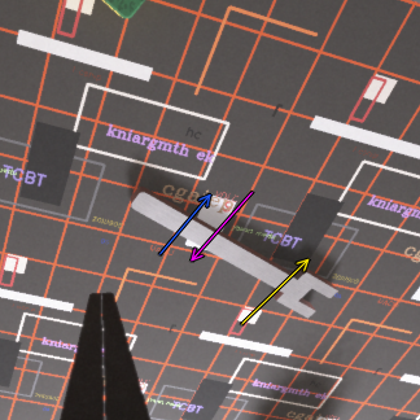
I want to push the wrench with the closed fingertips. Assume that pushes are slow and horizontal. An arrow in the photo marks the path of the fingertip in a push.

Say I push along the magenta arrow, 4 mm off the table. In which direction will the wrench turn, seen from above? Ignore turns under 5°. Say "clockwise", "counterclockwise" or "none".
counterclockwise
